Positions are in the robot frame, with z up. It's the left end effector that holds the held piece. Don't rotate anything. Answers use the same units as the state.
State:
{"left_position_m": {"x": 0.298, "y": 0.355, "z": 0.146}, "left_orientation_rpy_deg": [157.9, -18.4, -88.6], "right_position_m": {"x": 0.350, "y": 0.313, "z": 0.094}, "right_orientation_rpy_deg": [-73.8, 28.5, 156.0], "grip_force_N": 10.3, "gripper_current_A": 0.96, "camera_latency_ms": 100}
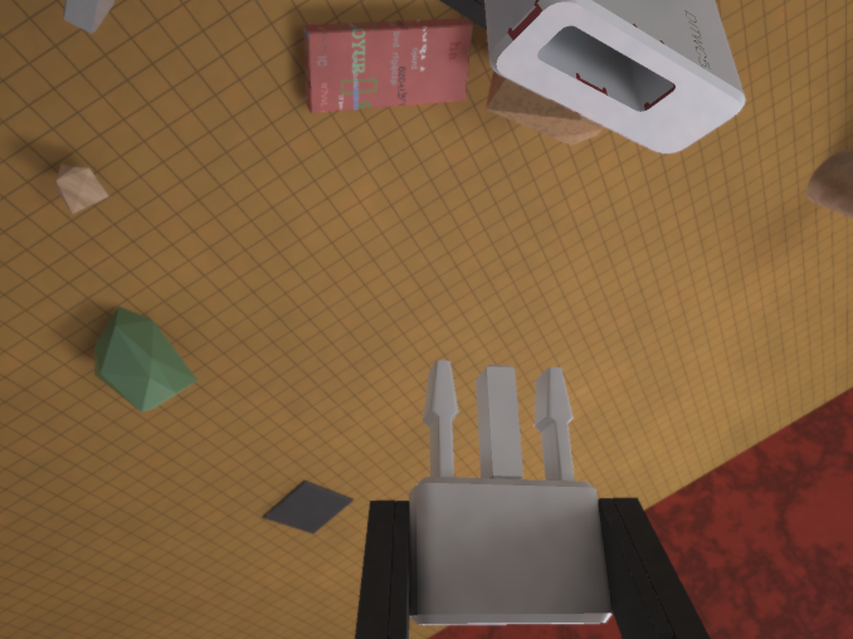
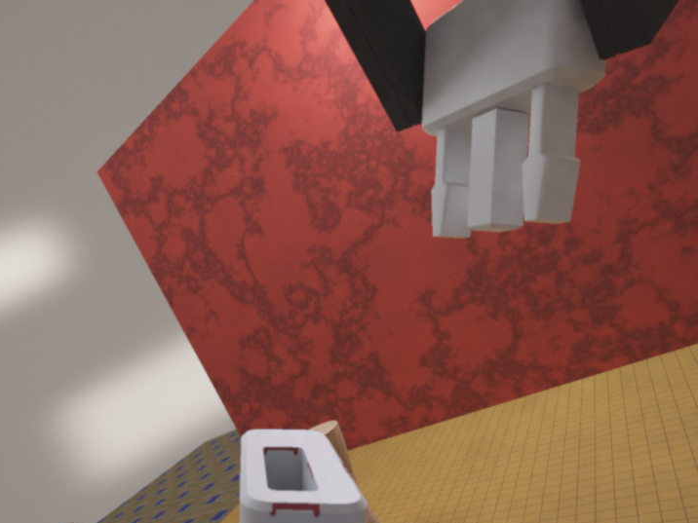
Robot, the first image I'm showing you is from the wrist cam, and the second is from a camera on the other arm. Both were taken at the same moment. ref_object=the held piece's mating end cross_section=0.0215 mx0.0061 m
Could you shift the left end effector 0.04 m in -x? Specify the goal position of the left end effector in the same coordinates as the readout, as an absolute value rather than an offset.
{"x": 0.258, "y": 0.355, "z": 0.146}
